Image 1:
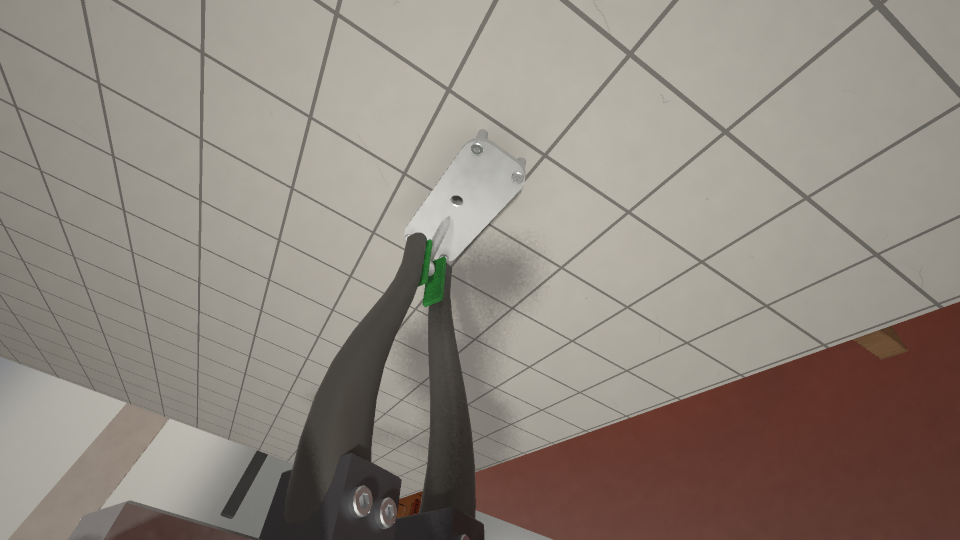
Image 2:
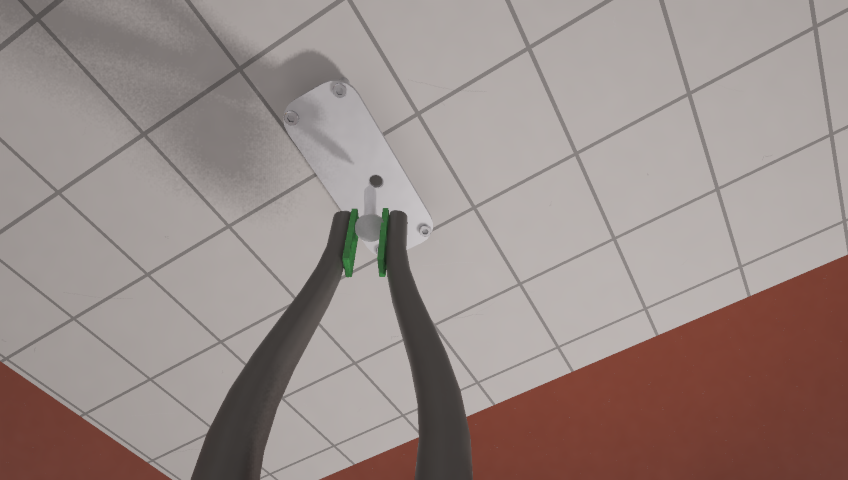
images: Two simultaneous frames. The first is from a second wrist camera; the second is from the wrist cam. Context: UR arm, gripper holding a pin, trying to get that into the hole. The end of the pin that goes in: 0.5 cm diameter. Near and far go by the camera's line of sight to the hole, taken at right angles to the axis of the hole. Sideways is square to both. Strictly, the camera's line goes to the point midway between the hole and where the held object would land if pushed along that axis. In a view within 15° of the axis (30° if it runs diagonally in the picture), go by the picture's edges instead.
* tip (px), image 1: [449, 215]
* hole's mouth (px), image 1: [456, 200]
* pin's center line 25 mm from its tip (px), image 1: [434, 245]
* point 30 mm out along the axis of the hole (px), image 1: [442, 237]
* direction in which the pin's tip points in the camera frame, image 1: [0.24, -0.65, 0.72]
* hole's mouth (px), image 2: [375, 181]
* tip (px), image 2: [370, 184]
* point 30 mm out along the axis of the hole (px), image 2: [371, 211]
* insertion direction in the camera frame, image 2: [-0.05, -0.49, 0.87]
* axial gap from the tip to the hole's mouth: 9.6 mm
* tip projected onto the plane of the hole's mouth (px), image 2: [371, 176]
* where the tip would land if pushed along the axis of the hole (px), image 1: [454, 204]

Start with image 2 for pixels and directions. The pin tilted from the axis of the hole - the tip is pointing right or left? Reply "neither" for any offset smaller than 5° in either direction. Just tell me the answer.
neither

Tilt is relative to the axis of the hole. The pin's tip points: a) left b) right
a

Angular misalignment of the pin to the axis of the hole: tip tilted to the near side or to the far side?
far side

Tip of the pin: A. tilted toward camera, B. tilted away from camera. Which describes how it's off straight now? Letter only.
B

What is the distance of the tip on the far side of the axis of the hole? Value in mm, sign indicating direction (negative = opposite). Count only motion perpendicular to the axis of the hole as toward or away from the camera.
-2.3

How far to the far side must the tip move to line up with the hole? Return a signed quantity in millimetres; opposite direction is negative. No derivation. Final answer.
2.3

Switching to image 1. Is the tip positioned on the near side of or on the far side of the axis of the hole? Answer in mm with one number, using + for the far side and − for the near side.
3.2

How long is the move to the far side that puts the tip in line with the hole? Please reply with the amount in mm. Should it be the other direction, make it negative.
-3.2
